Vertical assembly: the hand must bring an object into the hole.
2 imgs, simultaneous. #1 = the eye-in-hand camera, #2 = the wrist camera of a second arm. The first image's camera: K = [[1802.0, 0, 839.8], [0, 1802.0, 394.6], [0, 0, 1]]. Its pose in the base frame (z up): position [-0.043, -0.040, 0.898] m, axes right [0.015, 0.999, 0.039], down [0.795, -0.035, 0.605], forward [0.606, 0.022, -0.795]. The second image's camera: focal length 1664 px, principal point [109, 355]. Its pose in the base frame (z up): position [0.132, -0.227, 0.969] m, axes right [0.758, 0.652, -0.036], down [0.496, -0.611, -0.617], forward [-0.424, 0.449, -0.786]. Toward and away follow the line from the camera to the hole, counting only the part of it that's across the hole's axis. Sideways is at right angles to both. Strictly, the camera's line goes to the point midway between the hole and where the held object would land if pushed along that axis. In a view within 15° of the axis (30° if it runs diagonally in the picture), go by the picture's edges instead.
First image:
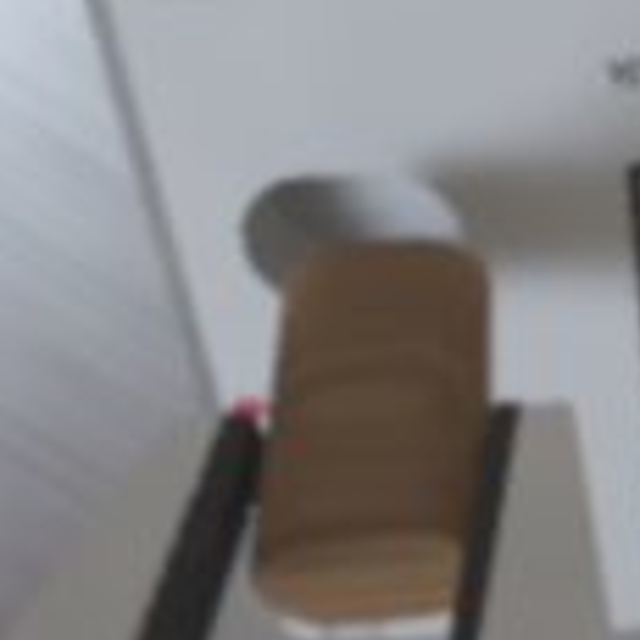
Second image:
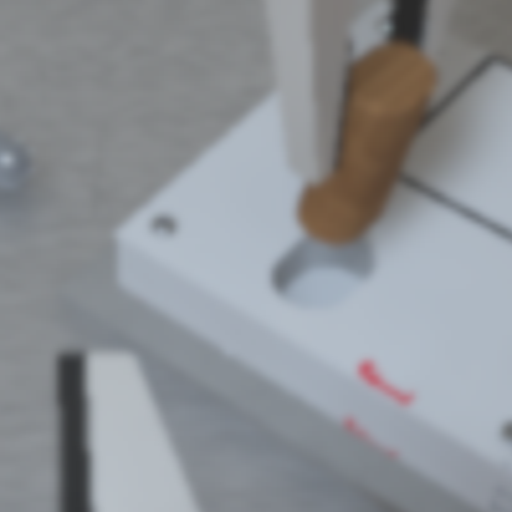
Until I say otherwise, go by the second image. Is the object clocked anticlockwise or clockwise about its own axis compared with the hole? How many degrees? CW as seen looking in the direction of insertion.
0°

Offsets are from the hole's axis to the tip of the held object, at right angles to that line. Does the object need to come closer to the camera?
Yes.

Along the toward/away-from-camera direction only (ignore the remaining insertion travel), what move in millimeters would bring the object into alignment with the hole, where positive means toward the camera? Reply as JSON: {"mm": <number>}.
{"mm": 4.4}

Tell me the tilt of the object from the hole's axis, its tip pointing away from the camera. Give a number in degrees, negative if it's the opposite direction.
0

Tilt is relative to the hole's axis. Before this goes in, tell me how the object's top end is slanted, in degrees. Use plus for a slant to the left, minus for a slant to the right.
-10°

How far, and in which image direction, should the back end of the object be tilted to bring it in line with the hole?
10° to the left

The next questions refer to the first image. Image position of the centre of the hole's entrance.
[353, 243]

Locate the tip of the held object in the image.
[389, 286]

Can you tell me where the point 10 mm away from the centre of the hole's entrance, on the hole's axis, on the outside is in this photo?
[331, 310]

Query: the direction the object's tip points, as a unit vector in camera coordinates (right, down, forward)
[-0.13, -0.71, 0.69]

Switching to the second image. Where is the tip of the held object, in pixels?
[338, 213]

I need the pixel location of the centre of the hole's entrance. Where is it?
[323, 268]

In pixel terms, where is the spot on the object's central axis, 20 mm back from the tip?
[372, 124]

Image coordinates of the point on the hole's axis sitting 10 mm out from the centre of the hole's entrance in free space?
[328, 225]

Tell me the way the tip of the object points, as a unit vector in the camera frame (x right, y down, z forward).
[-0.14, 0.59, 0.80]

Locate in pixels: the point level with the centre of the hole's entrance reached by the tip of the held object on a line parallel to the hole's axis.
[335, 248]

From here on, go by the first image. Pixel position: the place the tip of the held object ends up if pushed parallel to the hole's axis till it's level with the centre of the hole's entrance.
[405, 231]
